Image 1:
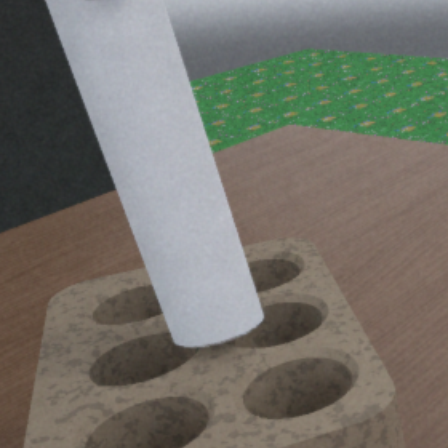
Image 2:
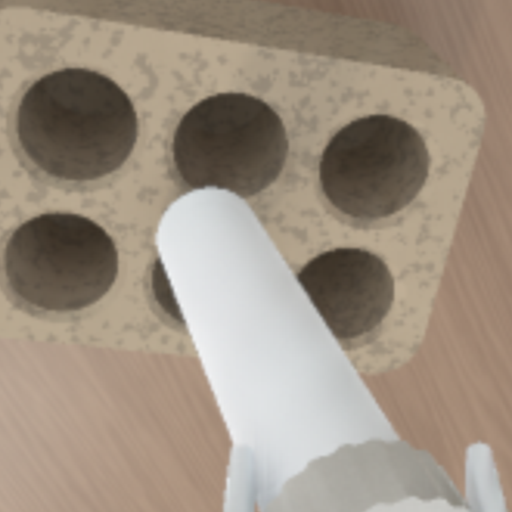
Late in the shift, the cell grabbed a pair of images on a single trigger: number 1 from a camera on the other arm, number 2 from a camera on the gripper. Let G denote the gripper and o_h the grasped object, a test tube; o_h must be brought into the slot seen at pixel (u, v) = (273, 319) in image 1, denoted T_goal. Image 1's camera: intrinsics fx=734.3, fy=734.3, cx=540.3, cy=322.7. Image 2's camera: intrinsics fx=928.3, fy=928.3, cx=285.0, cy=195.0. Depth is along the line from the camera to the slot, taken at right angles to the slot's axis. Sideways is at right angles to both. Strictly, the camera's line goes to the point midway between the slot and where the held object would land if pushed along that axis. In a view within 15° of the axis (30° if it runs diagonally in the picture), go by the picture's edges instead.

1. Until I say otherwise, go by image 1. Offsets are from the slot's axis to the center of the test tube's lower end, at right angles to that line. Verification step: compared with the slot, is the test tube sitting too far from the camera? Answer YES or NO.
NO
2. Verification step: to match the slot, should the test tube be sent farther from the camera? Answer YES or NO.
YES
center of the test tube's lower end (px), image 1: (220, 330)
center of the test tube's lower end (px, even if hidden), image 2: (206, 233)
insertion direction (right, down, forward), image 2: [-0.12, -0.40, 0.91]
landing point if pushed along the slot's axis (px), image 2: (206, 229)
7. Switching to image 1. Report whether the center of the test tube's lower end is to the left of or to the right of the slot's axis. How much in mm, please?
left, 14 mm
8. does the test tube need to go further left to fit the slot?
no
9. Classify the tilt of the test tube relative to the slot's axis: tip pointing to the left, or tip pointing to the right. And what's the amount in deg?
right, 2°
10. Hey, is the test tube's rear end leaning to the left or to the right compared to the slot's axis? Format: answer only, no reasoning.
left
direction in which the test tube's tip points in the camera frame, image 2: [-0.29, -0.39, 0.87]
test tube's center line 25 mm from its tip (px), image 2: (232, 283)
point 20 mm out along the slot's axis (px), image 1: (256, 255)
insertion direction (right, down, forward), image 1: [0.04, 0.86, 0.52]
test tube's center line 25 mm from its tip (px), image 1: (190, 243)
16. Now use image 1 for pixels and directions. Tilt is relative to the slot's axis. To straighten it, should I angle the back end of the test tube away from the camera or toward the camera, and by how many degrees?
Toward the camera, 10 degrees
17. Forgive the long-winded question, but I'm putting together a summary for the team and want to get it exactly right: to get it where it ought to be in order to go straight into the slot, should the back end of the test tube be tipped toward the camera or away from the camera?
Toward
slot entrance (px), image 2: (206, 283)
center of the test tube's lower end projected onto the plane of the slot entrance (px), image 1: (222, 336)
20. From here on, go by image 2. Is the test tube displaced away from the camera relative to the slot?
No
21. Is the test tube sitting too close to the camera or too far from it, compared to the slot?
Too close
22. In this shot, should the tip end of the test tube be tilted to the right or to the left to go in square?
It should be tilted to the right.
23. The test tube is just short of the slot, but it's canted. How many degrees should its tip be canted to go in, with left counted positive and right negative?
-10°
